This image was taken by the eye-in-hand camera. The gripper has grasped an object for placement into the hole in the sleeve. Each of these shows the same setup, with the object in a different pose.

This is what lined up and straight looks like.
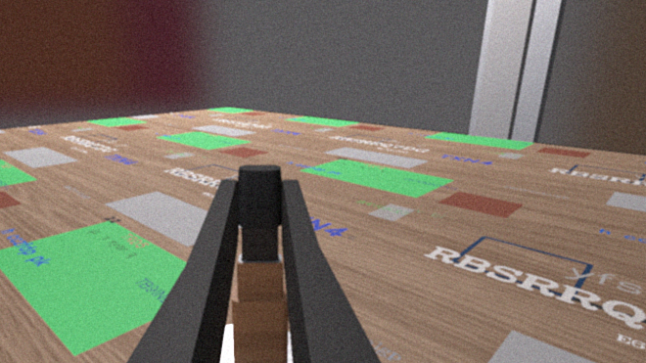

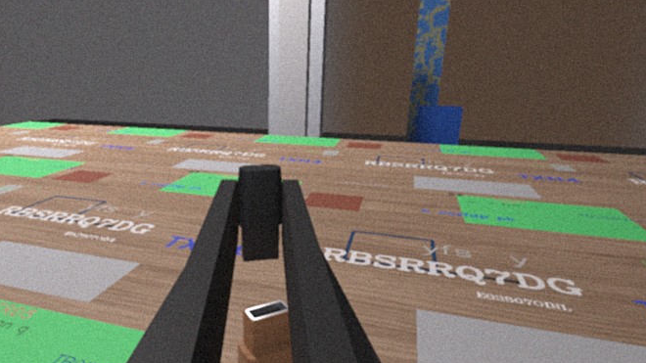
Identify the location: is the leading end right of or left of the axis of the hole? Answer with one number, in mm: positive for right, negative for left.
-2.6

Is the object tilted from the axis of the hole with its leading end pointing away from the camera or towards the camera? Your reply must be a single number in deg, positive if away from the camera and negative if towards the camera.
0

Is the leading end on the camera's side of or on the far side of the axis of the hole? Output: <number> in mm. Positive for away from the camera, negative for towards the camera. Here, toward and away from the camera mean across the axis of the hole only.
5.4
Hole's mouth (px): [268, 309]
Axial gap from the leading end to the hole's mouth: 16.6 mm

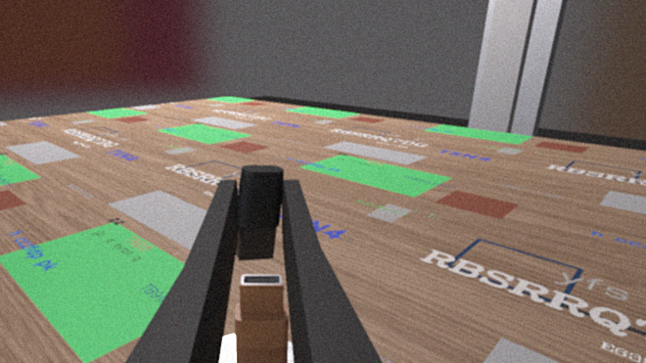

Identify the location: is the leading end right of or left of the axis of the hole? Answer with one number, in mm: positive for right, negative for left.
-2.4

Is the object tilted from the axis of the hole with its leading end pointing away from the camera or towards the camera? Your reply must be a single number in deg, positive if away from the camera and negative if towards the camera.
0

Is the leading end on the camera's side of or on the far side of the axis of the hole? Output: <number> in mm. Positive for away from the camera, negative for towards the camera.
-3.6
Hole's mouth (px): [261, 279]
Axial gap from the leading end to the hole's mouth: 11.0 mm

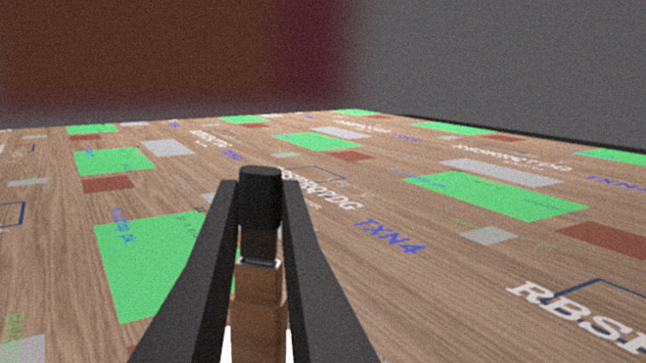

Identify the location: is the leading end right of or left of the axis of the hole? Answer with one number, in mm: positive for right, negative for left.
0.1

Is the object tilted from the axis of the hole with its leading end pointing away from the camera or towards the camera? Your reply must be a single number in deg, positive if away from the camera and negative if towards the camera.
6

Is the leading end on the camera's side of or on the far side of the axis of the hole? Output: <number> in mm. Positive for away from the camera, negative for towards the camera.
0.0
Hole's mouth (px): [258, 261]
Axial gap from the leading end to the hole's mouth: 2.2 mm

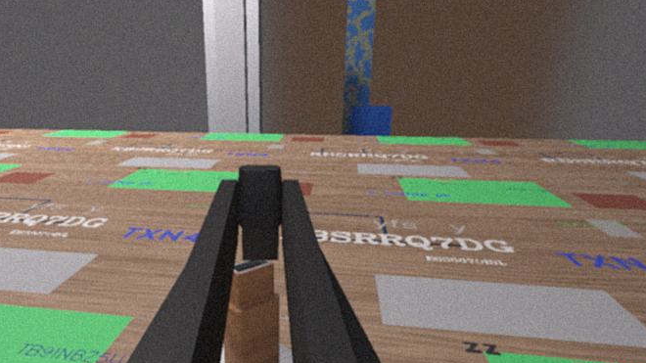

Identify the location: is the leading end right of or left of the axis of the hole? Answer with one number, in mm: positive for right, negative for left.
3.4

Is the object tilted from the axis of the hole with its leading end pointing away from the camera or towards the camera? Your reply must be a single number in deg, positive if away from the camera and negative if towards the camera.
1

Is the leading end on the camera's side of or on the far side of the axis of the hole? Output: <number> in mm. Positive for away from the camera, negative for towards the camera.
-4.7
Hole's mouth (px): [250, 264]
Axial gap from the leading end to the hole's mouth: 4.8 mm

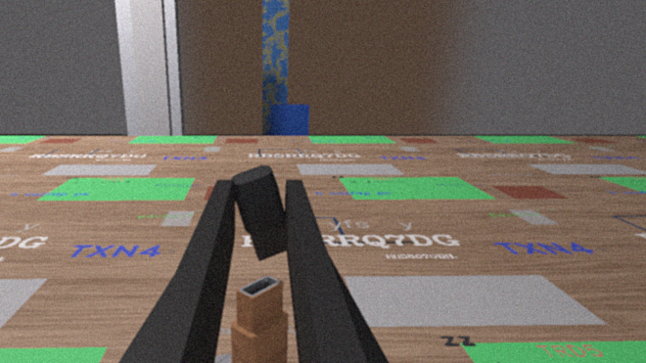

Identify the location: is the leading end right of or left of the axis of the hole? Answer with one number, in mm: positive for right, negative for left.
4.6

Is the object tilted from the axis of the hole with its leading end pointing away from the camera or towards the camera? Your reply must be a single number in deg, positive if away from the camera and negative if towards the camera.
14

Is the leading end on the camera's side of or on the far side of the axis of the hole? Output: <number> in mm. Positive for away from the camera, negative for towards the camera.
6.9
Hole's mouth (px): [260, 285]
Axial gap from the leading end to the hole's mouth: 9.2 mm

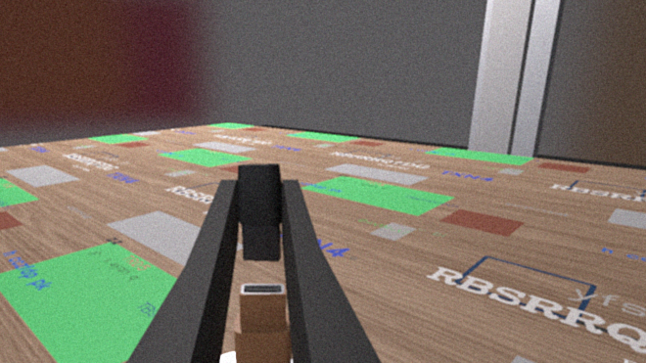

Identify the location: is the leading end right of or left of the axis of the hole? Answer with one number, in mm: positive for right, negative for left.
0.0

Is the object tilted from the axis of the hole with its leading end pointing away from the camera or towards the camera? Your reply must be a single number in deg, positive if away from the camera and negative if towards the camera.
-8

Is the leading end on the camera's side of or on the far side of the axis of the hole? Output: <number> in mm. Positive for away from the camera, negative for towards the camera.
-0.1
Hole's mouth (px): [262, 288]
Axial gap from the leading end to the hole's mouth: 10.7 mm
